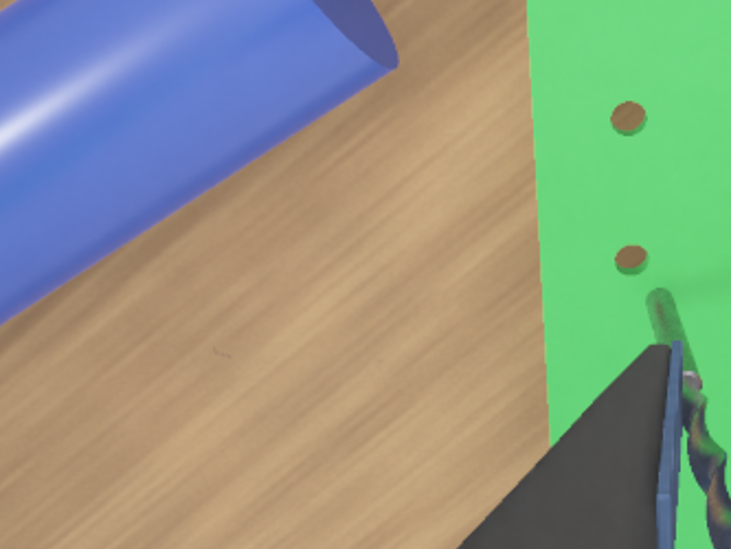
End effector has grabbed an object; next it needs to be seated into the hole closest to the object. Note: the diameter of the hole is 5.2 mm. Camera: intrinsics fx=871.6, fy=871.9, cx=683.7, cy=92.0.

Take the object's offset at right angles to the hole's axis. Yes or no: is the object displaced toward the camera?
No

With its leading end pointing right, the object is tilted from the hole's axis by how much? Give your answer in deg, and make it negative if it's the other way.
-1

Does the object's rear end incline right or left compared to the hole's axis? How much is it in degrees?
right, 1°

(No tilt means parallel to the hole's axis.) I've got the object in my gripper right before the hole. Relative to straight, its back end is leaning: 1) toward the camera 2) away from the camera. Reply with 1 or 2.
1

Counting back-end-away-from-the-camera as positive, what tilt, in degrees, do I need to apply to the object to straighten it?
3 degrees

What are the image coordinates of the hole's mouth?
[631, 260]

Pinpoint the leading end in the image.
[658, 299]

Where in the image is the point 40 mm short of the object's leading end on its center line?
[712, 471]

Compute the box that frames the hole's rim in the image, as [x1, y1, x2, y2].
[614, 244, 649, 276]

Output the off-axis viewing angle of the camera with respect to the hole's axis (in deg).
28°

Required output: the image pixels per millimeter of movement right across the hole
6.8

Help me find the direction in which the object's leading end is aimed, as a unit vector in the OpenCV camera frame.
[-0.17, -0.23, 0.96]

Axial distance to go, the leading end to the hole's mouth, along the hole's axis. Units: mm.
1.3 mm

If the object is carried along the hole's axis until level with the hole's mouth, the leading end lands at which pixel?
[657, 295]

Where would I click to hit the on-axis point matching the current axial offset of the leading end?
[632, 264]
